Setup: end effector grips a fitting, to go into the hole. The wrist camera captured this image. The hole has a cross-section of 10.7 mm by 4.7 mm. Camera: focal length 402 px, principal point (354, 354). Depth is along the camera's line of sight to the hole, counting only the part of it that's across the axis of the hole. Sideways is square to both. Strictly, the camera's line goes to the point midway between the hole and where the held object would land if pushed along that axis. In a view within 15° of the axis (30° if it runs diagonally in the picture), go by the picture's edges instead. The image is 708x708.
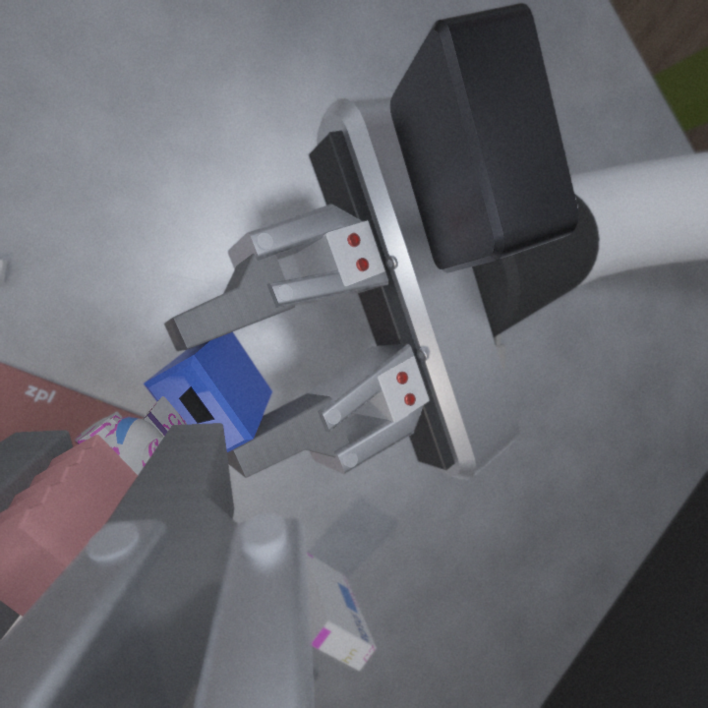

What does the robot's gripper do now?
Tilt the fitting's tail end 5 degrees left, pivoting on its tip. Shift the fitting 3.6 mm right and 0.5 mm away from the camera. Then guide it straight in.
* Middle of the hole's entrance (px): (195, 407)
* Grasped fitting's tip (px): (170, 413)
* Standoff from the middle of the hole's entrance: 9.4 mm
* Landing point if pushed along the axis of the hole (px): (185, 397)
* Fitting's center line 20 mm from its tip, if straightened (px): (126, 460)
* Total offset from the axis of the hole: 3.7 mm
